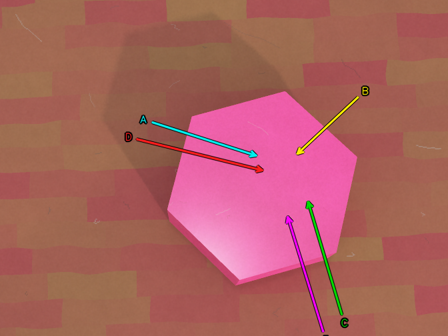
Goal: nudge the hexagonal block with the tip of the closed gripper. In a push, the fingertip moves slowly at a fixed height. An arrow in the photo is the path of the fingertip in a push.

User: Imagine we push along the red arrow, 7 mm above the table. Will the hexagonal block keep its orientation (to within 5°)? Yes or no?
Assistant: No
